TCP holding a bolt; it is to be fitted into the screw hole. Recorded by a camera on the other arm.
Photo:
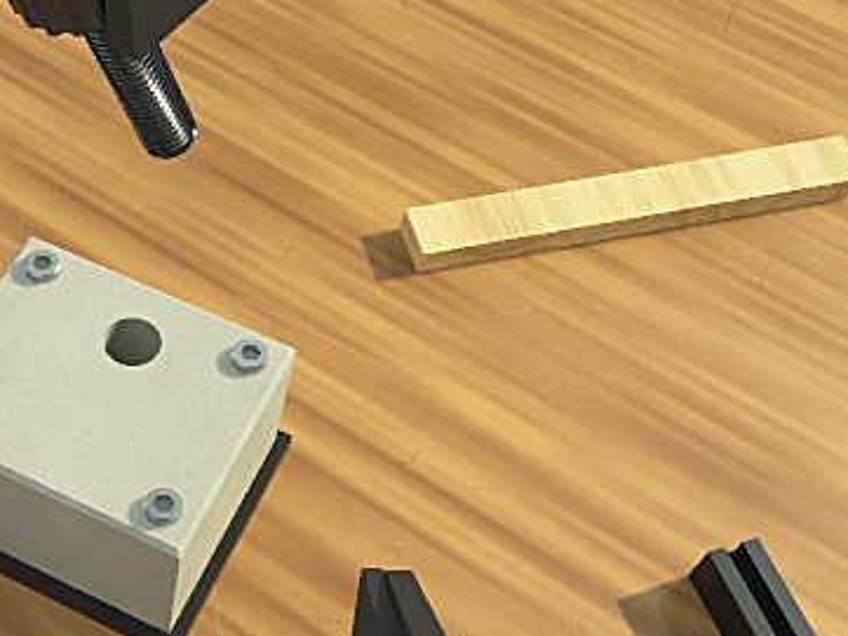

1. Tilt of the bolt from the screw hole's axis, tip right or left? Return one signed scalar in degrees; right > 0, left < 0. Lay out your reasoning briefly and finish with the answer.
Tip at (169, 135)
20 mm back along its center line: (127, 51)
If it were straight, that would be at (179, 24)
The difference has a component of 49.0 px left
At about 7.99 px/mm, that's 49.0 / 7.99 = 6.1 mm
Its rear end leans asin(6.1 / 20) = 18° that way, so its tip points right
Answer: 18
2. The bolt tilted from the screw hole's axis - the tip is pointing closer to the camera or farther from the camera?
farther
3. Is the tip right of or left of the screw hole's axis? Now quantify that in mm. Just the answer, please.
3.3 mm right
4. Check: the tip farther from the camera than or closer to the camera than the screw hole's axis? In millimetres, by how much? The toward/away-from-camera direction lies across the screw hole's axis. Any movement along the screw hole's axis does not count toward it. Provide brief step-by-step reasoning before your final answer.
Tip at (169, 135), screw hole at (132, 341)
Gap along the axis ≈ 31.3 mm
Pushed straight in, it lands at (158, 273)
Its miss has a component of 69.6 px farther from the camera
Scale that way ≈ 5.27 px/mm
Offset = 69.6 / 5.27 = 13.2 mm
Answer: 13.2 mm farther
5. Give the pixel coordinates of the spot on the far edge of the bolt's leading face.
(169, 111)
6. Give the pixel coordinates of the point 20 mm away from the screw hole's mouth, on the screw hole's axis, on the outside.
(137, 260)
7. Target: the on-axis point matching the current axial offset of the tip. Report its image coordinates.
(140, 208)
